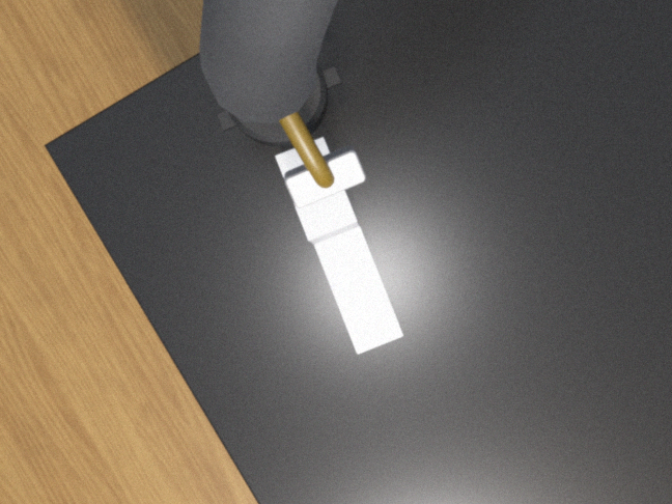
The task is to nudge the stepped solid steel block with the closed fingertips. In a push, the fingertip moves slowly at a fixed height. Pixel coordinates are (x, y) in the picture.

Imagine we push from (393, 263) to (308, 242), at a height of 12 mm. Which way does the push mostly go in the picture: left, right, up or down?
left

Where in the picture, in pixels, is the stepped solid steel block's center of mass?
(328, 216)

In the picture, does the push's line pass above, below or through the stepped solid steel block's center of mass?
Below it

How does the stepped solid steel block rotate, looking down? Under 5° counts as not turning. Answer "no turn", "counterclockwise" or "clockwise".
clockwise
